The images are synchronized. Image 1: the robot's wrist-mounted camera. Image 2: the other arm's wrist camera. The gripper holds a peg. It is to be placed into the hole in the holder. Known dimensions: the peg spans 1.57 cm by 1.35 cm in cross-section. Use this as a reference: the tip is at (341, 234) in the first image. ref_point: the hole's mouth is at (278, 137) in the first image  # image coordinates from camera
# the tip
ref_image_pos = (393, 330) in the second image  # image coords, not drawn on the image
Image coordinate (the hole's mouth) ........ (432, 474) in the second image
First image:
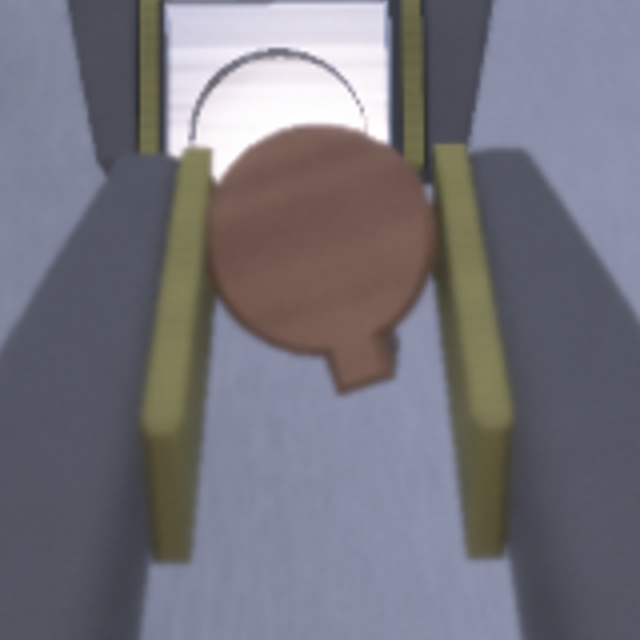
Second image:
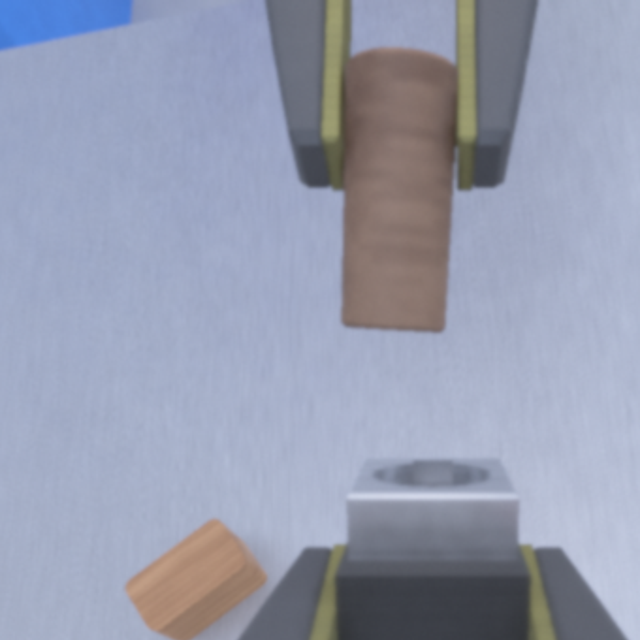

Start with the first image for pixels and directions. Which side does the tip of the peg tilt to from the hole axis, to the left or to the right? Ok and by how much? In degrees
3 degrees right
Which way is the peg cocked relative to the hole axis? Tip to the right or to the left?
Right
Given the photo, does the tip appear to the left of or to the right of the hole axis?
Right
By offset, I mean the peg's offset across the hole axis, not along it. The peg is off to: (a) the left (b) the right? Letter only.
b
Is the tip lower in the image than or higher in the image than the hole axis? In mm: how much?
8.4 mm lower
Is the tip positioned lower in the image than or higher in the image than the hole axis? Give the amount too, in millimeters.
8.4 mm lower
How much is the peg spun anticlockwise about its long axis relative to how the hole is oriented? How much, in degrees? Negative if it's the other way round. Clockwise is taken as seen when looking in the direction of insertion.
17
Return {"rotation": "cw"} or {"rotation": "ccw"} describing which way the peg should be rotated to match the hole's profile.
{"rotation": "cw"}
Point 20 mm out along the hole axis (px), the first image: (270, 120)
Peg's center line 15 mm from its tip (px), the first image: (331, 236)
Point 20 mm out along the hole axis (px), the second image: (432, 306)
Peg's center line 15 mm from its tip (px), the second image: (398, 203)
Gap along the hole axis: 17.2 mm
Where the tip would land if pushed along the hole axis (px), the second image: (395, 462)
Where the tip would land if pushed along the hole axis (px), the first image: (339, 235)
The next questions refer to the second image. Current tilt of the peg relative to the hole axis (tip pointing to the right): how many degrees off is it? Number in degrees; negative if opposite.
-3
